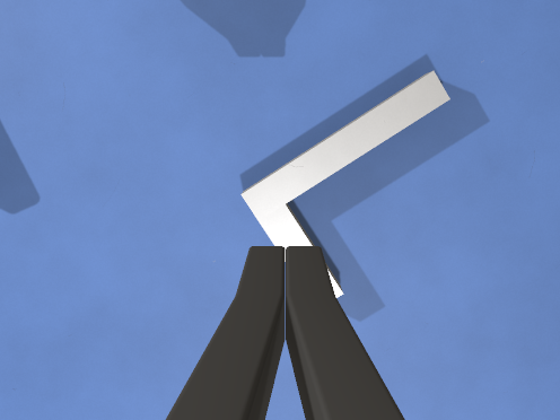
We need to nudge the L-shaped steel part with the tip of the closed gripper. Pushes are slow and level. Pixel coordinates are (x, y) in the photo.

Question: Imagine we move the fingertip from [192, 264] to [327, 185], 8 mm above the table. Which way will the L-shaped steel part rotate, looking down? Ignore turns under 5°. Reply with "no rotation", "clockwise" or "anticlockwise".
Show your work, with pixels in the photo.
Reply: In the photo, it goes mostly right.
The center of mass is at [328, 183].
The push's line passes through the center of mass.
Pushing right, through the center of mass, slides it with almost no turn.
Answer: no rotation
